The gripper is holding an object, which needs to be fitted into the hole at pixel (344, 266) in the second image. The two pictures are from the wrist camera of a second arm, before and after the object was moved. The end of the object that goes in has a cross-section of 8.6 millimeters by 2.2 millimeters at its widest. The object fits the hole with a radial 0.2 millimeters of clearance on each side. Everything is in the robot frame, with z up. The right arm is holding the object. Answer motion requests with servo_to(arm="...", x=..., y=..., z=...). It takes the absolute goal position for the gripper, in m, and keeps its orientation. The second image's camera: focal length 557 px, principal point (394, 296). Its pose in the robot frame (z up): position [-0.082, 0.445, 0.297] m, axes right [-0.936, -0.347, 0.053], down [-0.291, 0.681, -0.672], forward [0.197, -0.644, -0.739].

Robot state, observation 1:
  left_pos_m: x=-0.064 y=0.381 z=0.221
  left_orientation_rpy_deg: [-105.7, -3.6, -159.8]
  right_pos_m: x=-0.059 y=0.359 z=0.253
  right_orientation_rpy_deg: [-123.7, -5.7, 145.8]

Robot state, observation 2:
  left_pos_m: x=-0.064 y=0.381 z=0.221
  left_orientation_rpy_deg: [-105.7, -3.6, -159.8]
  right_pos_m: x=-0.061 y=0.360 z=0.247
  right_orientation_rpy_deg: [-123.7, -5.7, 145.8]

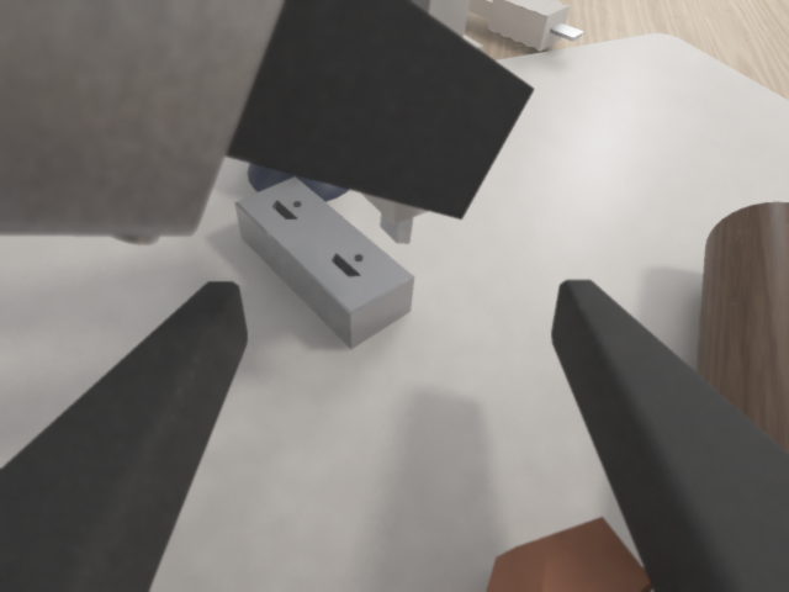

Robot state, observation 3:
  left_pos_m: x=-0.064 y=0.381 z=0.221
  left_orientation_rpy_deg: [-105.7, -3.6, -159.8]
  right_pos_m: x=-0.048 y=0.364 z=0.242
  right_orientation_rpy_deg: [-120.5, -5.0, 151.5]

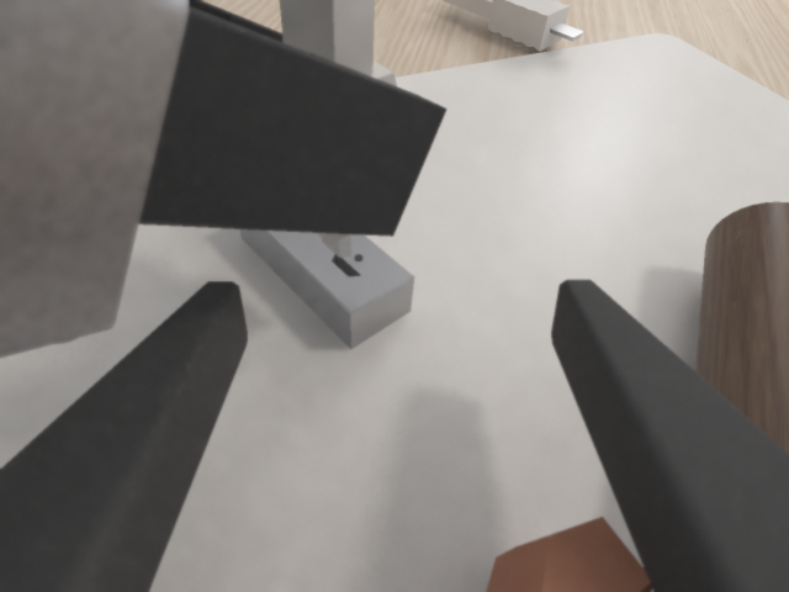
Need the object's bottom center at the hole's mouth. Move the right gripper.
servo_to(arm="right", x=-0.048, y=0.359, z=0.232)
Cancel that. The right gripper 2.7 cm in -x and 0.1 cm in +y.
servo_to(arm="right", x=-0.075, y=0.365, z=0.242)
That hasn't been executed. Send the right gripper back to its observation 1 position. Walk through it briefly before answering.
Now at x=-0.048 y=0.364 z=0.242
Move by x=-0.011 y=-0.005 z=0.011
x: -0.048 - 0.011 = -0.059
y: 0.364 - 0.005 = 0.359
z: 0.242 + 0.011 = 0.253
So: servo_to(arm="right", x=-0.059, y=0.359, z=0.253)
